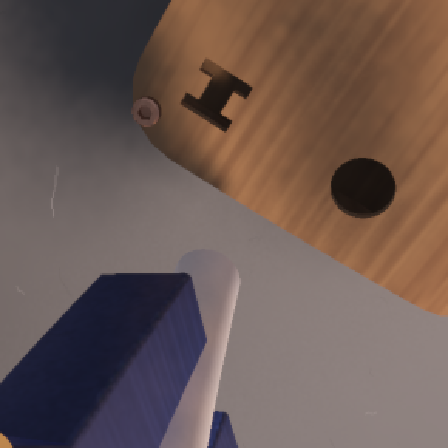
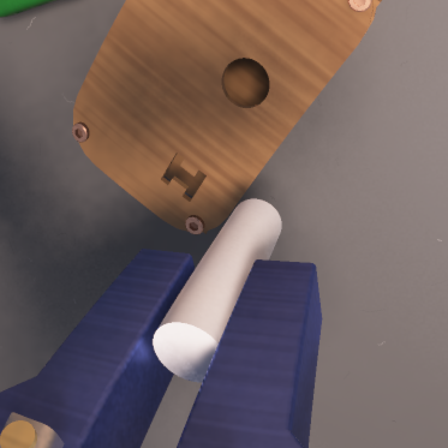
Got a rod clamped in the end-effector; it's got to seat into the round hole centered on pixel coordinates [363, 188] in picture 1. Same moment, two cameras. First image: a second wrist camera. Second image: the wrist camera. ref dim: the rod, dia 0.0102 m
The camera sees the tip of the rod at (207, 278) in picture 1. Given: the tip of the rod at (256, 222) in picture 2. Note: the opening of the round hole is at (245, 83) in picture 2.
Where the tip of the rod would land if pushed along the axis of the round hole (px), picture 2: (276, 186)

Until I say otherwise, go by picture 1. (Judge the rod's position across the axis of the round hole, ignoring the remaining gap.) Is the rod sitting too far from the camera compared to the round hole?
Yes

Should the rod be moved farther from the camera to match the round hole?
No
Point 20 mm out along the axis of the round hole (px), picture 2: (212, 108)
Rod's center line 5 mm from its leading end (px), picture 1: (201, 296)
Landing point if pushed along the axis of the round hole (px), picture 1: (230, 226)
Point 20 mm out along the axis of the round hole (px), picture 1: (359, 245)
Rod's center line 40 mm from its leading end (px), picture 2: (189, 352)
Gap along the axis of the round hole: 17 mm
